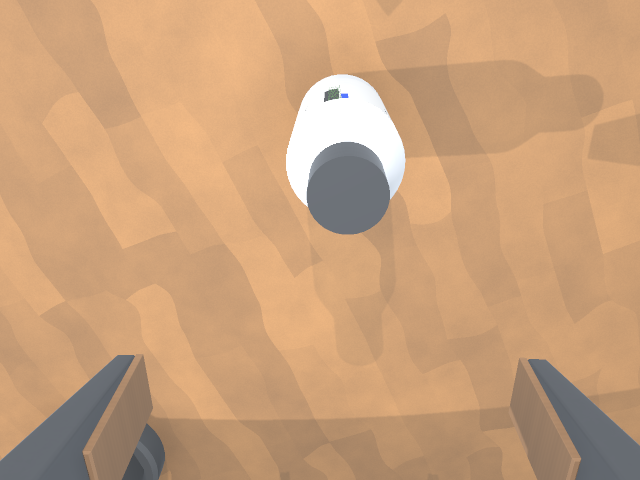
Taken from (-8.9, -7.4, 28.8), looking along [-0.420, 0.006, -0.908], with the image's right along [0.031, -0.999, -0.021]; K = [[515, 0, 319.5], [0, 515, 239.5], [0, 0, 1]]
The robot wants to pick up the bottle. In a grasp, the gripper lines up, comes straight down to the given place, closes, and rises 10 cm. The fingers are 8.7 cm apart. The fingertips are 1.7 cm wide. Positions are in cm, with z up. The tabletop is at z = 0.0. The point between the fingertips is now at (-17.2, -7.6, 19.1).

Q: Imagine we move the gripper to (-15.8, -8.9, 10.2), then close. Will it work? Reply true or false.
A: true

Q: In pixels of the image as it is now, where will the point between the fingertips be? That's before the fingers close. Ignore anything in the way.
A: (364, 199)

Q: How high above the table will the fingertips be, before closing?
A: 10.2 cm

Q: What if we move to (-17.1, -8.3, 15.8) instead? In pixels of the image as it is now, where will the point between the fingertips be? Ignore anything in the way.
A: (354, 306)

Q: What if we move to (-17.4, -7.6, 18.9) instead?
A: (329, 385)
